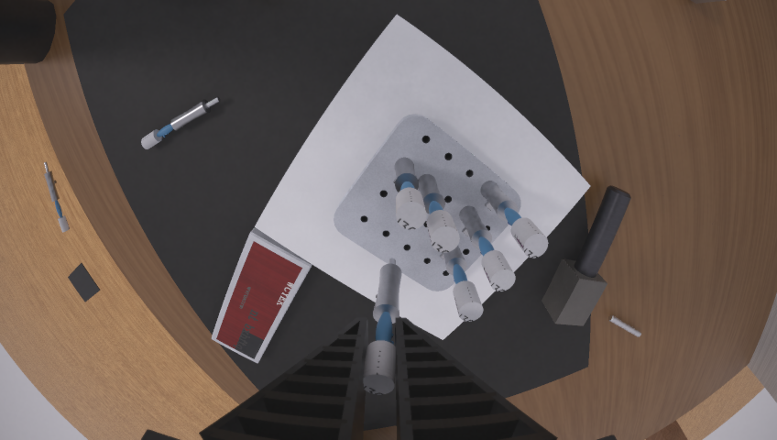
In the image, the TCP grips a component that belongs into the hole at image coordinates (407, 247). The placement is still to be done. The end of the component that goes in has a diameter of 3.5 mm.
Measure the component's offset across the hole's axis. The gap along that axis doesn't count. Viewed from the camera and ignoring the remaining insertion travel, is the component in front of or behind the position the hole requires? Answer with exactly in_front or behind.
in_front
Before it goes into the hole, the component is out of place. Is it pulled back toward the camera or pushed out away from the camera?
Pulled back
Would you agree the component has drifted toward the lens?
Yes
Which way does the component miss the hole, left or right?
left
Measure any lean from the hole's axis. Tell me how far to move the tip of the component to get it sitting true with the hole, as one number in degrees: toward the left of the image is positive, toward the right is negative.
3°
